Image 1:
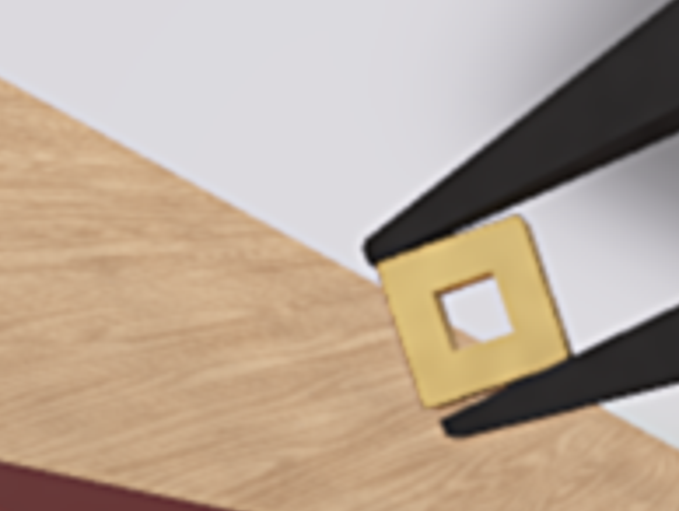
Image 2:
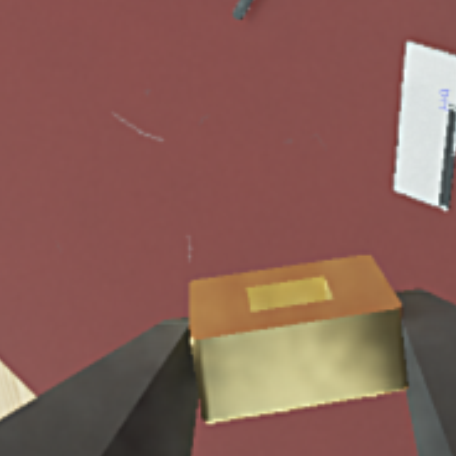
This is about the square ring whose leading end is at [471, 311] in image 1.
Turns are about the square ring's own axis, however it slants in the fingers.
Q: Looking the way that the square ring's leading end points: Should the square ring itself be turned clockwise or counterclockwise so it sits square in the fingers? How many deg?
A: 6.0° clockwise
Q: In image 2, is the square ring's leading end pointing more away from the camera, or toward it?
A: Away
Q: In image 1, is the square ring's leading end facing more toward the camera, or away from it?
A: Toward
